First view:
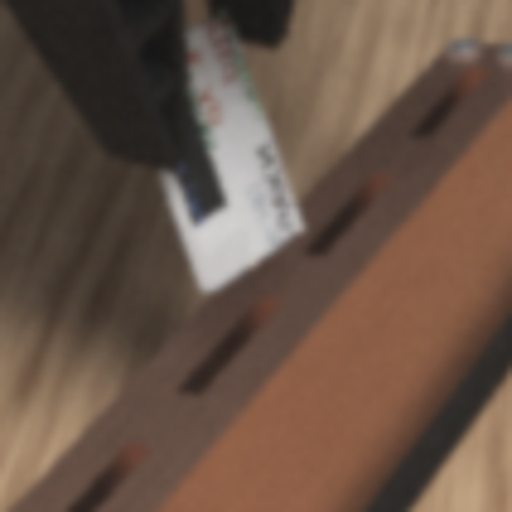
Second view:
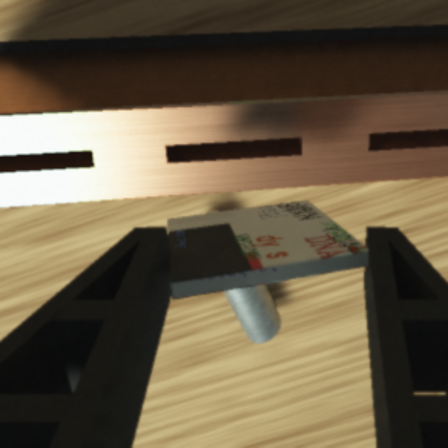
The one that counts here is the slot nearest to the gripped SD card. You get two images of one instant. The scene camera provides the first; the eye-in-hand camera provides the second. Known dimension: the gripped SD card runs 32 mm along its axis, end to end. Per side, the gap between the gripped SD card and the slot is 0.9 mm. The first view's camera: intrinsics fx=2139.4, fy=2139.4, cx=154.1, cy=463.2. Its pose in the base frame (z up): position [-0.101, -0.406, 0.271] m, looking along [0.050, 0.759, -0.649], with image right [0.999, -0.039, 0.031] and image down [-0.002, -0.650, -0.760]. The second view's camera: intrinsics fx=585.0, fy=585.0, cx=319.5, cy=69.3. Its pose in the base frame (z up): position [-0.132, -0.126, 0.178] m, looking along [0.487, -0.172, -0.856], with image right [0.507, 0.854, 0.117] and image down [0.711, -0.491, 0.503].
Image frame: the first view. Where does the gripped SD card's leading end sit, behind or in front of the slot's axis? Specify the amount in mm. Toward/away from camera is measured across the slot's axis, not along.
2 mm in front

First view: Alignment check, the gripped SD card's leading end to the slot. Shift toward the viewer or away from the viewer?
away

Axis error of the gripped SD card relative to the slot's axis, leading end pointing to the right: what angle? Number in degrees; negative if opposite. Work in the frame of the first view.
11

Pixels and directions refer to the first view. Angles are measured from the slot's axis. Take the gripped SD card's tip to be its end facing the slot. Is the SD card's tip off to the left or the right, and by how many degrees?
The right, 11°

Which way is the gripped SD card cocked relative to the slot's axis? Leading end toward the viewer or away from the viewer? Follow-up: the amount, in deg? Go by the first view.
18 degrees toward

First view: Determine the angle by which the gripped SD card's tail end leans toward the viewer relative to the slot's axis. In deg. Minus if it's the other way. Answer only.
-18
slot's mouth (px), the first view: (231, 345)
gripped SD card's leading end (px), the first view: (254, 260)
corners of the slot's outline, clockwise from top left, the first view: (260, 297), (284, 300), (199, 396), (174, 391)
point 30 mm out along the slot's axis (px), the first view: (202, 154)
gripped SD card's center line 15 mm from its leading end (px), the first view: (218, 156)
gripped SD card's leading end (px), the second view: (239, 214)
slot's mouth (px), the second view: (234, 150)
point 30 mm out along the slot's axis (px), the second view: (230, 245)
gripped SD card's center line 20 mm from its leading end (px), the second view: (259, 246)
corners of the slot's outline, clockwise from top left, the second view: (164, 145), (302, 137), (302, 155), (166, 163)
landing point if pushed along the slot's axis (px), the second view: (240, 174)
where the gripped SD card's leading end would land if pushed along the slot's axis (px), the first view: (266, 347)

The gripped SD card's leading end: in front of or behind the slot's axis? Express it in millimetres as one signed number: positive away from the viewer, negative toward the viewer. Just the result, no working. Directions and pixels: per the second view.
5
